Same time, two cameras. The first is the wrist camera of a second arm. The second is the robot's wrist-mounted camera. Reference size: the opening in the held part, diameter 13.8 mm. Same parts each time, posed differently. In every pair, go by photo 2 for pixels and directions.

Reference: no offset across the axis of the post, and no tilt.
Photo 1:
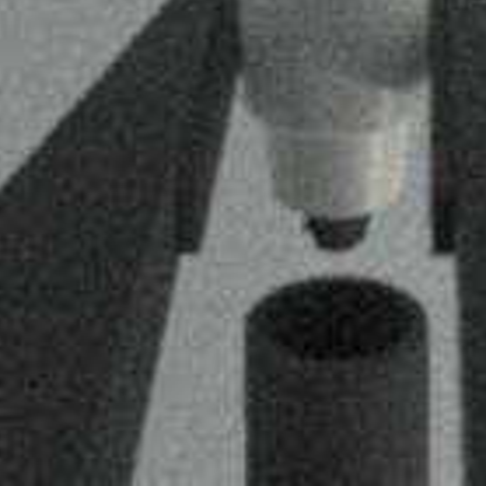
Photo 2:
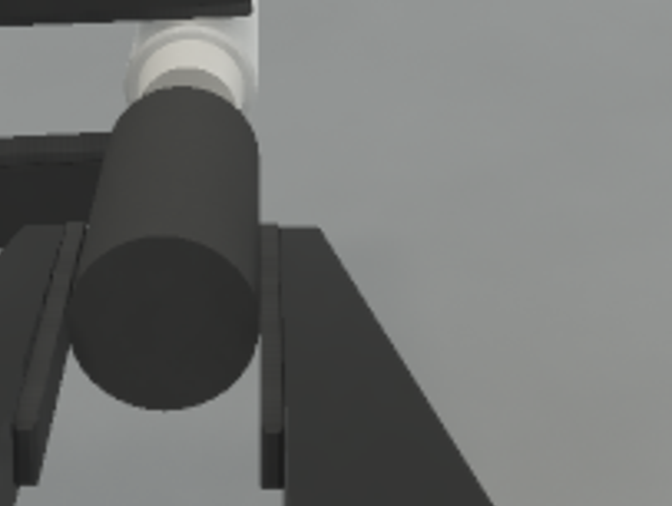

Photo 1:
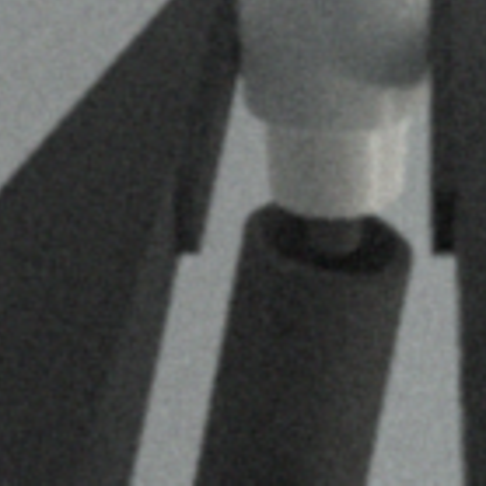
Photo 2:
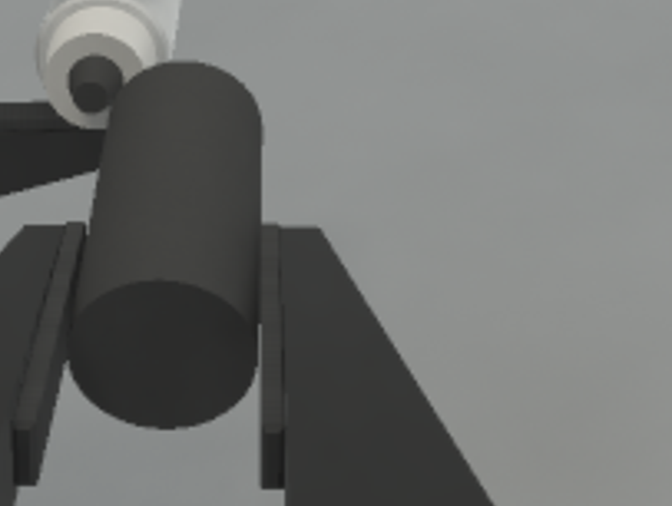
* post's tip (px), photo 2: (90, 98)
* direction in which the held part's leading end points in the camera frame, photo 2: [0.02, -0.42, 0.91]
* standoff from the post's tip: 5 mm

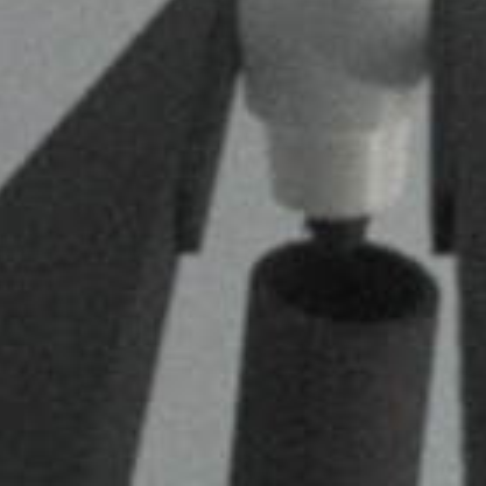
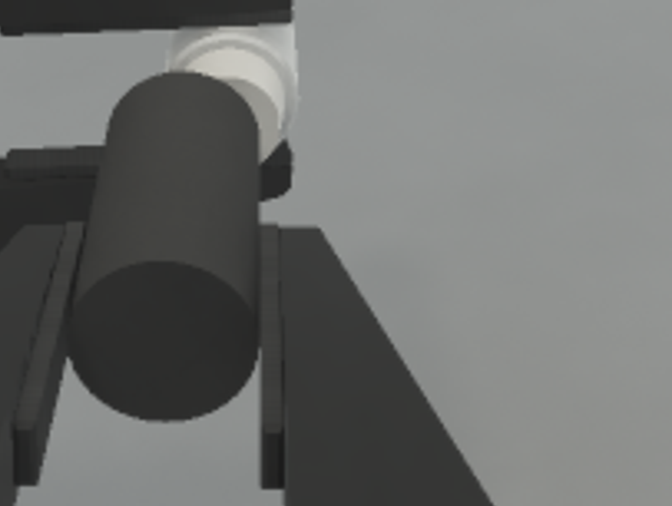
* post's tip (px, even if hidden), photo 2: (227, 144)
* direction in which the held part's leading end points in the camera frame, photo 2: [0.01, -0.34, 0.94]
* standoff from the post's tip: 1 mm

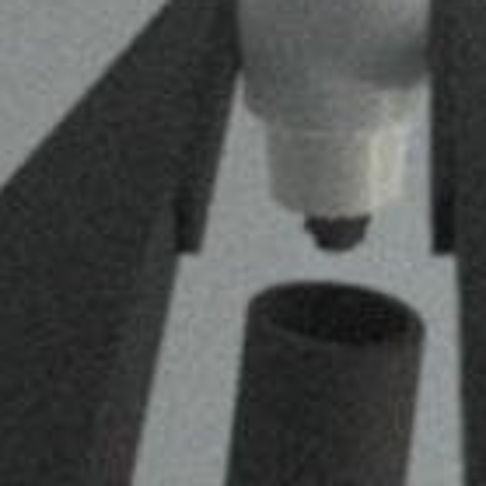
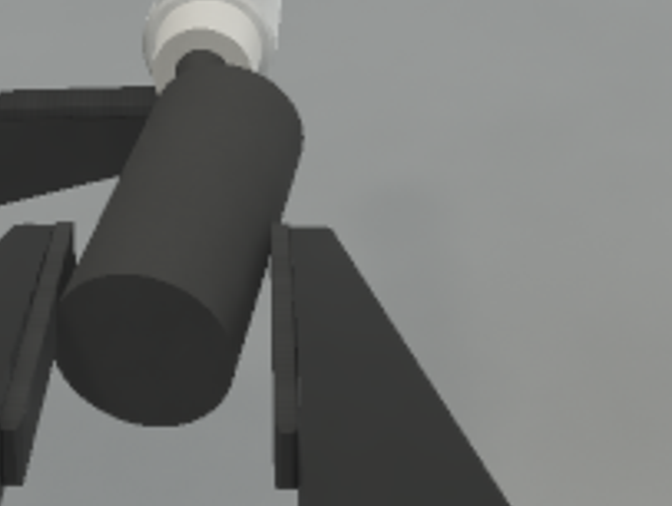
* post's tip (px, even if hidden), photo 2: (198, 93)
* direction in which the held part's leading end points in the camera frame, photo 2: [0.20, -0.40, 0.89]
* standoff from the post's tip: 9 mm

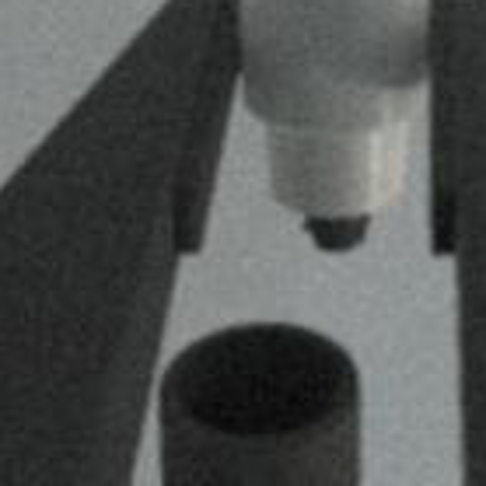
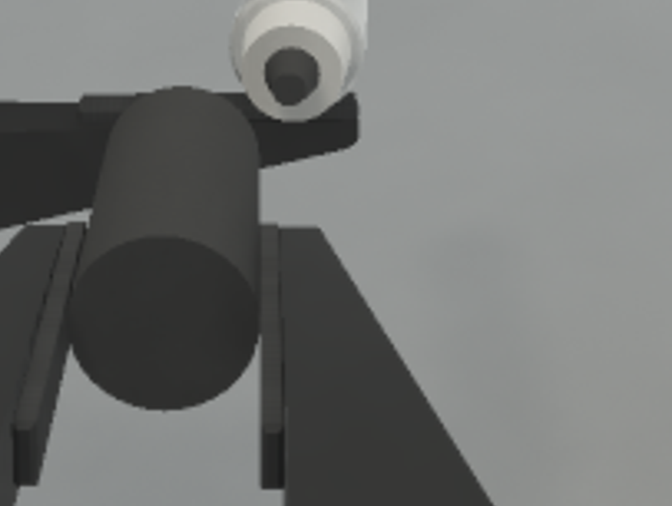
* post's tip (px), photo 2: (288, 90)
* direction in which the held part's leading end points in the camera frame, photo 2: [0.01, -0.24, 0.97]
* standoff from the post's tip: 6 mm
